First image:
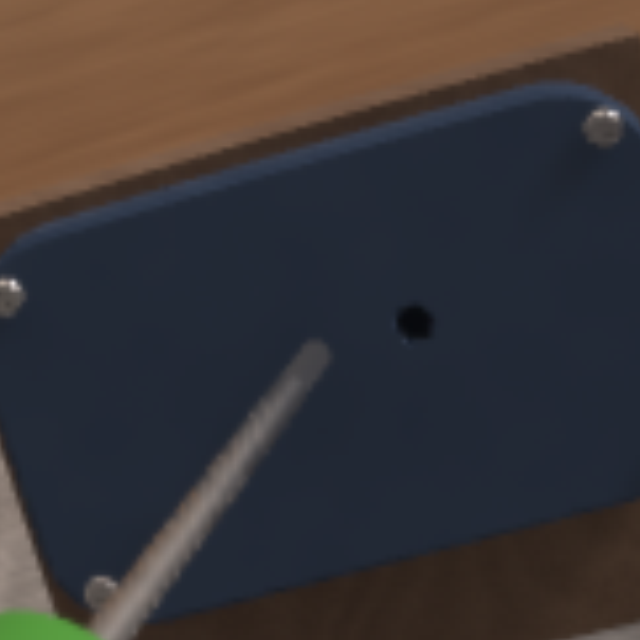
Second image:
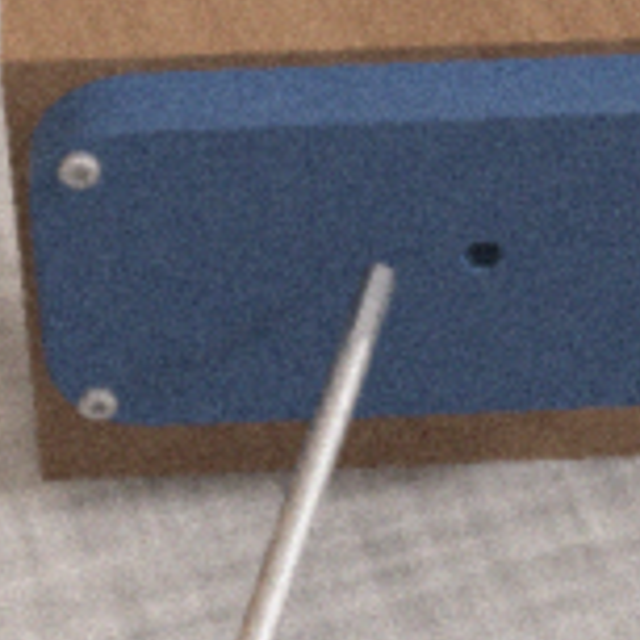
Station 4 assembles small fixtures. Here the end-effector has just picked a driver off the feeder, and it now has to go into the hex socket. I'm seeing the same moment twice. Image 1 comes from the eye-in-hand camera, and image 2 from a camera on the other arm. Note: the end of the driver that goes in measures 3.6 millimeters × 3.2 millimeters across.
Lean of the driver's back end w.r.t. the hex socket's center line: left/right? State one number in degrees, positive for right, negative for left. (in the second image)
-19

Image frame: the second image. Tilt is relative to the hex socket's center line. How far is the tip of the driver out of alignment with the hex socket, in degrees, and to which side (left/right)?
19 degrees, right

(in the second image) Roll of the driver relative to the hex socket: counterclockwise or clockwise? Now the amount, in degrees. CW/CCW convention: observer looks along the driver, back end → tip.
Unclear from this view: somewhere between 33° clockwise and 4° counterclockwise. A closer look or another angle would help.

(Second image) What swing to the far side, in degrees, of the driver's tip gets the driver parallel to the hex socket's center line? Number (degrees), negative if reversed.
4

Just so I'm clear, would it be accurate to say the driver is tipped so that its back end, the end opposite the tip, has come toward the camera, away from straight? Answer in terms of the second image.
No
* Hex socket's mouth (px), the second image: (482, 256)
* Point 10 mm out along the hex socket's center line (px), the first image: (418, 344)
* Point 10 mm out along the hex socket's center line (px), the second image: (491, 325)
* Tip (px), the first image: (316, 354)
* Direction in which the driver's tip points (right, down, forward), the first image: [0.44, -0.51, 0.74]
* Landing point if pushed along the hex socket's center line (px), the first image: (316, 350)
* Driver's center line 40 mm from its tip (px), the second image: (274, 583)
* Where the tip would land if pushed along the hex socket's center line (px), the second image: (378, 259)
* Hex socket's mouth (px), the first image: (414, 324)
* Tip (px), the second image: (380, 273)
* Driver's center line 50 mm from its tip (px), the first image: (154, 573)
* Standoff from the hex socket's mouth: 2.0 mm

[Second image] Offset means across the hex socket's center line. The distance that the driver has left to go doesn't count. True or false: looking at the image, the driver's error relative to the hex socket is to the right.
False

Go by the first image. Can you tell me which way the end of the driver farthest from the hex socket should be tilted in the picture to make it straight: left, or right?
Right

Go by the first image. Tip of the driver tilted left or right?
Right
